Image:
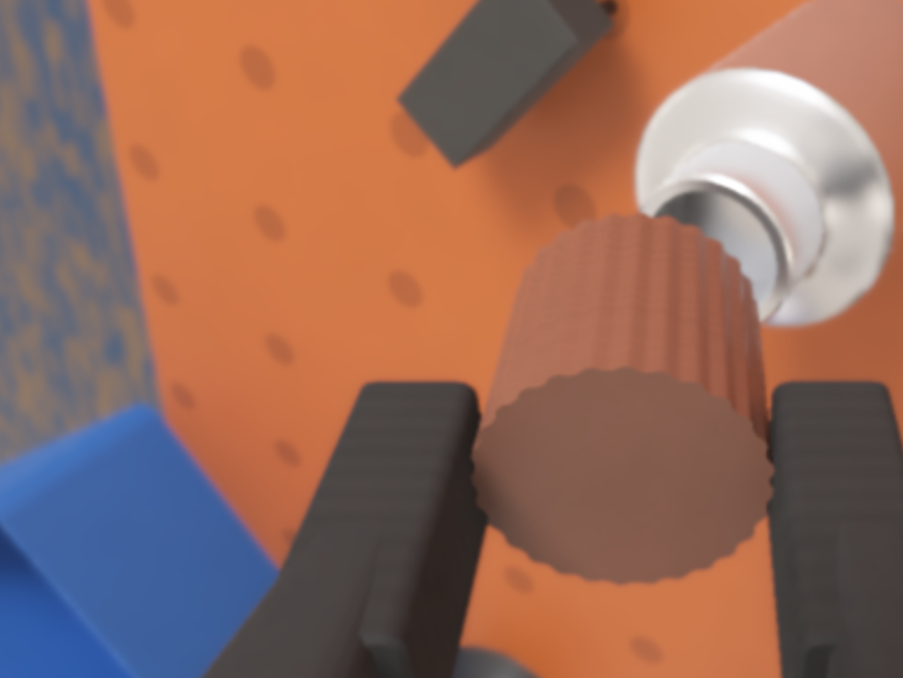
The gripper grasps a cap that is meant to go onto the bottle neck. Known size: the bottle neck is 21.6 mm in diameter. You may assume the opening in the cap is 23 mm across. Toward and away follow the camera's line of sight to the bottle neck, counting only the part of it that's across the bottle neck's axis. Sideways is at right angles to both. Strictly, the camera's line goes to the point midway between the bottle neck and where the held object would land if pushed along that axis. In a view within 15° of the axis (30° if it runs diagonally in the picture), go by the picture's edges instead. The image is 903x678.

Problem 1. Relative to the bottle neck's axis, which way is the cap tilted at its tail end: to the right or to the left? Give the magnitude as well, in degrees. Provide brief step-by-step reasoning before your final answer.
Leading end at x=636, y=320
20 mm back along its center line: x=626, y=441
If it were straight, that would be at x=539, y=420
The difference has a component of 77.3 px to the right
At about 10.55 px/mm, that's 77.3 / 10.55 = 7.3 mm
Its tail end leans asin(7.3 / 20) = 21° that way, so its leading end points to the left
Final answer: 21 degrees right
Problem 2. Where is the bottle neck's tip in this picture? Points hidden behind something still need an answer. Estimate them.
x=710, y=257
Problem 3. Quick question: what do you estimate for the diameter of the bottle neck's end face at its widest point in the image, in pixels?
166
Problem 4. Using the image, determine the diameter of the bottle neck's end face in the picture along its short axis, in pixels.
134
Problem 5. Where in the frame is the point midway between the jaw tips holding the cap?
x=627, y=442
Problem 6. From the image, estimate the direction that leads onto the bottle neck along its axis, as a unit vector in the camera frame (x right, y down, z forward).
[0.42, -0.50, 0.76]
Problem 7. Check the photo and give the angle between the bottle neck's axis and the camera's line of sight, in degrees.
36
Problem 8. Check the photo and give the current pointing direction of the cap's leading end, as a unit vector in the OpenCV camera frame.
[0.00, -0.59, 0.81]
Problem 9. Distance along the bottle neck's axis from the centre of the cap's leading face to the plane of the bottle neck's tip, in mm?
17.3 mm
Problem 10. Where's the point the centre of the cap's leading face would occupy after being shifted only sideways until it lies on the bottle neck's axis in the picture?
x=647, y=324
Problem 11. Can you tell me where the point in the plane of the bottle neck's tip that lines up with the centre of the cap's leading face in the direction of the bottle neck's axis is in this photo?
x=700, y=254
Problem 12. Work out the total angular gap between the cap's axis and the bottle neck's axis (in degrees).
25
